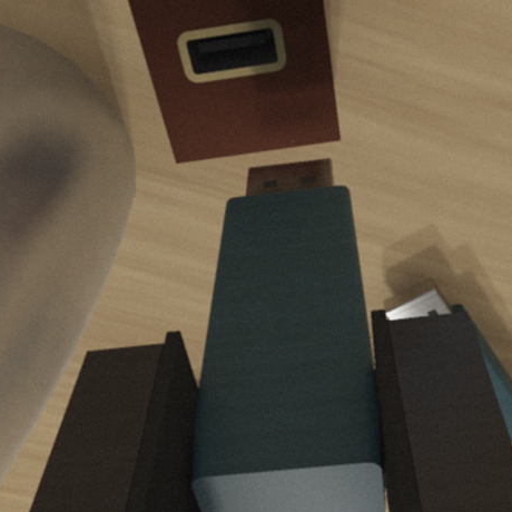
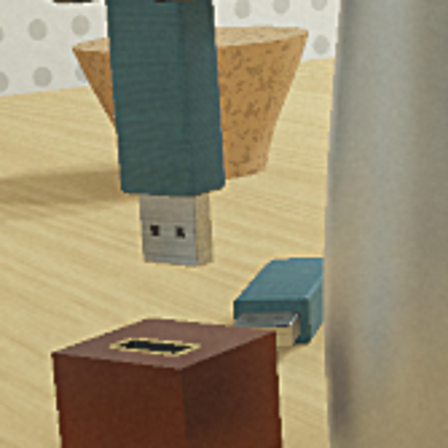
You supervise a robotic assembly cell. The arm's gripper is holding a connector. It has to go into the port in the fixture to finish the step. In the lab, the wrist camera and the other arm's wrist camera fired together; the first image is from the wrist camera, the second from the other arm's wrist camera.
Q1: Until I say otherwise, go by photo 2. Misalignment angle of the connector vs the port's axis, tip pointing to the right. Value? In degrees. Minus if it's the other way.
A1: 0
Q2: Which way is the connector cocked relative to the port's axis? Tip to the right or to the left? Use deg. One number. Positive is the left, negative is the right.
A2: 0
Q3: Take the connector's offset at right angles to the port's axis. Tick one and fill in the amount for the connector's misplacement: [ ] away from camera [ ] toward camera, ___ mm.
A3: Away from camera, 16.0 mm
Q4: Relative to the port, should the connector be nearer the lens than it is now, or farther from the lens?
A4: Nearer
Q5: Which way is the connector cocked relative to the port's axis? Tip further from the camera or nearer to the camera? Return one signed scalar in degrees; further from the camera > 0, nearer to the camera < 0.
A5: 0
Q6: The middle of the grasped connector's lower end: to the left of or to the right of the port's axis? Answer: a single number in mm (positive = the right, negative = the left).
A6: +5.1
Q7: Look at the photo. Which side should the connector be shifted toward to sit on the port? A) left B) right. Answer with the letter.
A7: A
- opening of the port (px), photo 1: (232, 51)
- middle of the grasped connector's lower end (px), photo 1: (291, 175)
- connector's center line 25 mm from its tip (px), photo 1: (291, 283)
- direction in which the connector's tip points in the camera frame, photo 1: [-0.02, -0.60, 0.80]
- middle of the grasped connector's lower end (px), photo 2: (178, 262)
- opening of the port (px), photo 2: (154, 346)
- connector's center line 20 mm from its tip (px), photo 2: (169, 142)
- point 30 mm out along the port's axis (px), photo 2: (138, 159)
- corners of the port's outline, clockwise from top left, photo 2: (114, 346), (133, 339), (194, 346), (175, 354)
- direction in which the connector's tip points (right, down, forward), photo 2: [0.06, 0.94, 0.33]
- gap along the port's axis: 10.2 mm
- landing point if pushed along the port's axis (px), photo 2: (183, 321)
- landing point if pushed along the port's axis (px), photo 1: (291, 144)
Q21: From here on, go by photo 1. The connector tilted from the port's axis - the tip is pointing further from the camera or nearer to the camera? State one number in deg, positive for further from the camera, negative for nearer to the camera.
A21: 0
